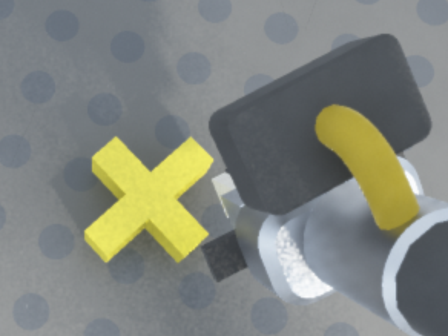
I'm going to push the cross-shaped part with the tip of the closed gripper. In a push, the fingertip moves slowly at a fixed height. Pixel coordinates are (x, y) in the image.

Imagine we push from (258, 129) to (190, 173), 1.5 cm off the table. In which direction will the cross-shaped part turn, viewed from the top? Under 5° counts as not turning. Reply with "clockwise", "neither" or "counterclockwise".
neither
